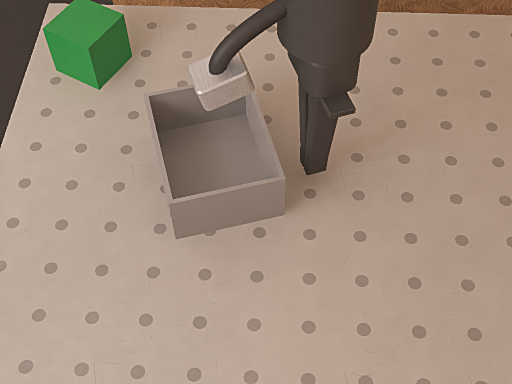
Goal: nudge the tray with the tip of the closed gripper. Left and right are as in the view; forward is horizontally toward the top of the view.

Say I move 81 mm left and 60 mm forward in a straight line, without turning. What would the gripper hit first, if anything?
The tray
